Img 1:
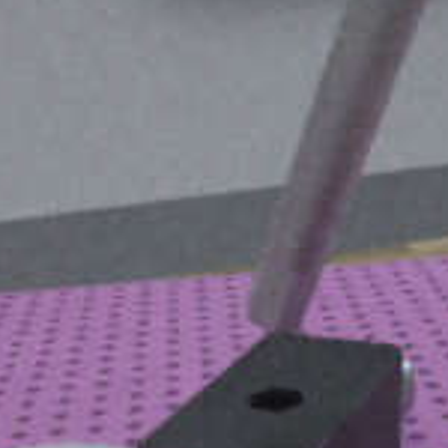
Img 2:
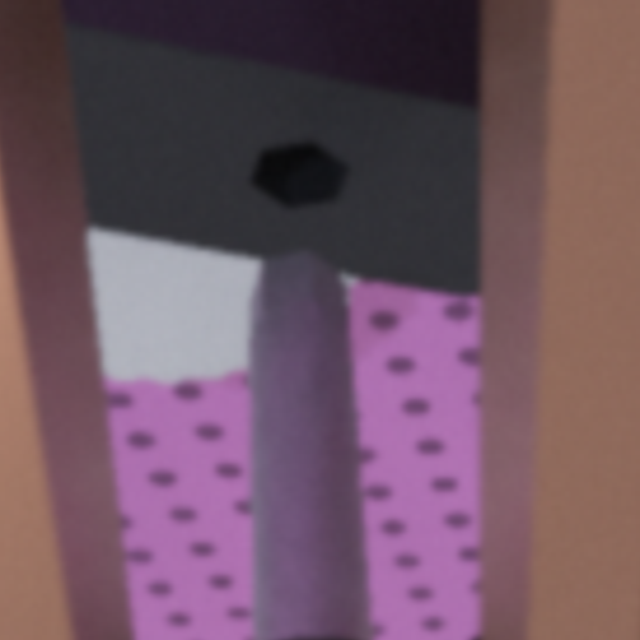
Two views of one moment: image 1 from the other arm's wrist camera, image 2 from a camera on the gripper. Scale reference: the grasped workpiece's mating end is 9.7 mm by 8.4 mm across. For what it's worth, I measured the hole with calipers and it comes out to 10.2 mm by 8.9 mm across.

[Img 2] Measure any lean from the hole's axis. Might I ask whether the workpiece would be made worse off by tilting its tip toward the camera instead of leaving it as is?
No
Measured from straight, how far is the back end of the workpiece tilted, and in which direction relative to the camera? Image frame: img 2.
22°, toward the camera
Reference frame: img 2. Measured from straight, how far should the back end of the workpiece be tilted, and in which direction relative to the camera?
22°, away from the camera
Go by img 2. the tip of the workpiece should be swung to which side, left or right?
right
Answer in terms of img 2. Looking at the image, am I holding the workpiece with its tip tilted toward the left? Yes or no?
Yes
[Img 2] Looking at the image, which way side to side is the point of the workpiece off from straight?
Left
